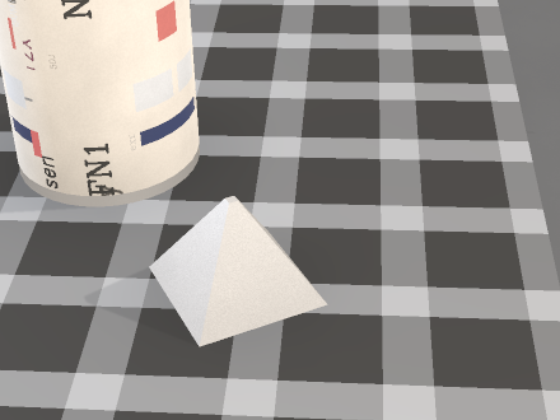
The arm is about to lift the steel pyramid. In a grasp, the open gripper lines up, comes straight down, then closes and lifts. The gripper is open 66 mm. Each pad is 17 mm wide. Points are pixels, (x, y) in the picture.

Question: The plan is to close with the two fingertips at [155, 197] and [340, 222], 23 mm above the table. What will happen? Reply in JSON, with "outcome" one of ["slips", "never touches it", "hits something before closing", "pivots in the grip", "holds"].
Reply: {"outcome": "slips"}
